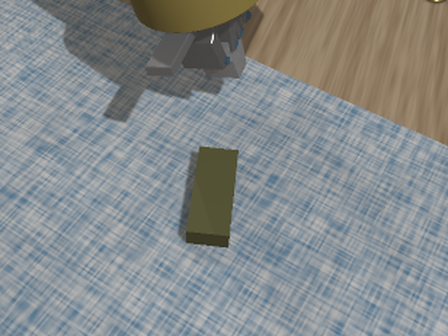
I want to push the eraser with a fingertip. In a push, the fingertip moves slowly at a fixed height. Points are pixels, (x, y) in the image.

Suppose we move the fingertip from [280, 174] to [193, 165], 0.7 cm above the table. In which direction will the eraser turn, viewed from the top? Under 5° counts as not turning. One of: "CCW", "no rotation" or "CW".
CCW

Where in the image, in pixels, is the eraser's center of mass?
[213, 195]
